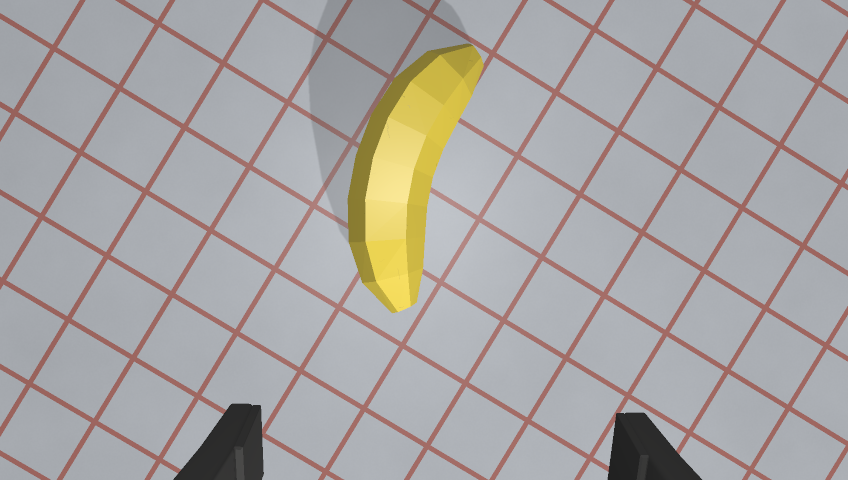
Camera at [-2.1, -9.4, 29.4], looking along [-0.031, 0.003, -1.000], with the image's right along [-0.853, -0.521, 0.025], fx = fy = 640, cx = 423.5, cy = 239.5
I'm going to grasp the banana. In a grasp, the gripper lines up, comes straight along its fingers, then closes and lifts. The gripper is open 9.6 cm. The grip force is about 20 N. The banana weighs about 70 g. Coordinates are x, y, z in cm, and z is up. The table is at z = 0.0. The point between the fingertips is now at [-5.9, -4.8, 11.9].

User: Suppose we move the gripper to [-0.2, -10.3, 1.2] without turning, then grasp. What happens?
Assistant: It's held firmly, and lifts cleanly.

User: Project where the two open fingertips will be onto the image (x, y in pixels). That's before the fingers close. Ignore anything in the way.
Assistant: [271, 186] and [490, 193]

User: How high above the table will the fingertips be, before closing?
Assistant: 1.2 cm
